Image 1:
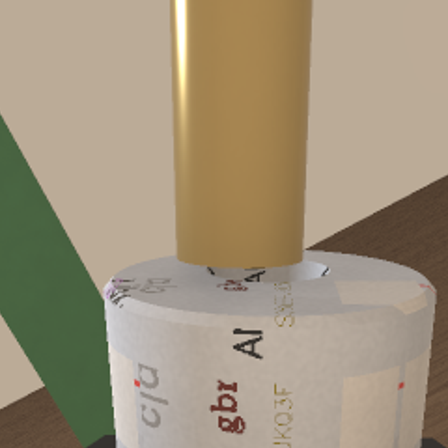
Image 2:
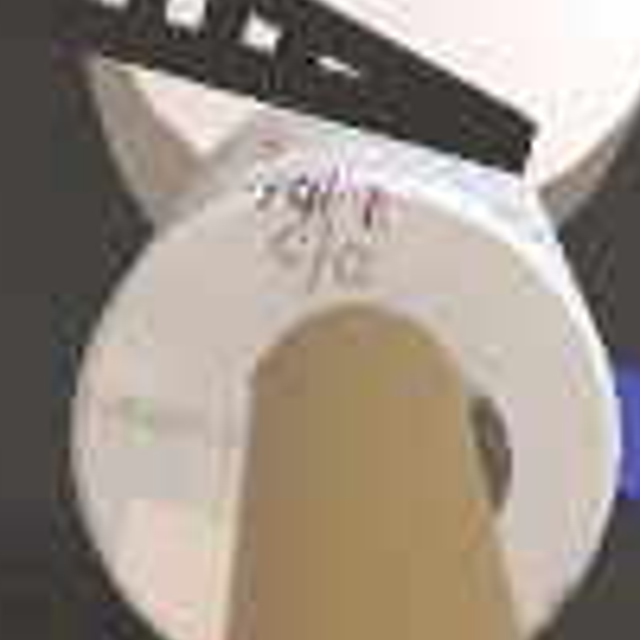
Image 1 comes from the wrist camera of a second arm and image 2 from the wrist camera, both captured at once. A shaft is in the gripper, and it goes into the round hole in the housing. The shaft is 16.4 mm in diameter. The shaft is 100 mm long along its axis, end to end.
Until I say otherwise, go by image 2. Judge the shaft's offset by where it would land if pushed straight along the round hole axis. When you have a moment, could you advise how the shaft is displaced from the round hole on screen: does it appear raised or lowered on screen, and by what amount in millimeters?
Raised, 4.9 mm
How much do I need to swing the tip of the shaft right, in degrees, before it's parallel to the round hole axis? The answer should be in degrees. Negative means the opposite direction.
2
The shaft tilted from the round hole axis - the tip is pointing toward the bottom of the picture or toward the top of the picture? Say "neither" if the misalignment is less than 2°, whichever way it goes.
neither
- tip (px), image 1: [239, 258]
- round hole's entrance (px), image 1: [268, 269]
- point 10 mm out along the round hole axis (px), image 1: [268, 192]
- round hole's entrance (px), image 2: [403, 465]
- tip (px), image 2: [357, 410]
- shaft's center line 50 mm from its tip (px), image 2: [370, 607]
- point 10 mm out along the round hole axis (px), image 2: [403, 496]
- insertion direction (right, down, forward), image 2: [0.04, -0.31, 0.95]
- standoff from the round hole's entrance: 2.4 mm
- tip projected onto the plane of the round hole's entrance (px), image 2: [357, 403]
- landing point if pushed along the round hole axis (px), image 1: [240, 276]
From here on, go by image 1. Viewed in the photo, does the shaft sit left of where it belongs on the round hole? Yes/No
Yes
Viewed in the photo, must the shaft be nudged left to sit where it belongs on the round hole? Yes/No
No
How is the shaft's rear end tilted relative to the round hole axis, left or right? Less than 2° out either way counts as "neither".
neither
